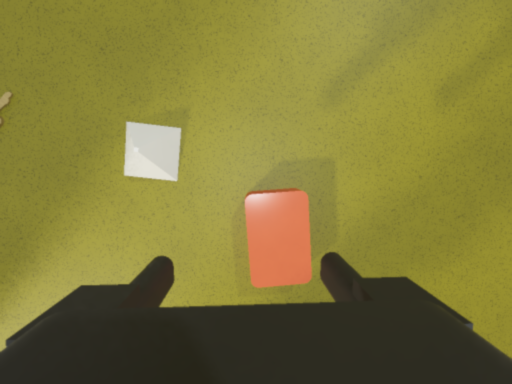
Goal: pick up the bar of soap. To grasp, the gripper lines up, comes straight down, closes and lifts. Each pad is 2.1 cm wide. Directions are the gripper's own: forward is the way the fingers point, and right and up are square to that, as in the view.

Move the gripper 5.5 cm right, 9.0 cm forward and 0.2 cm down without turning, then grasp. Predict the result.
A finger hits the bar of soap on the way in.
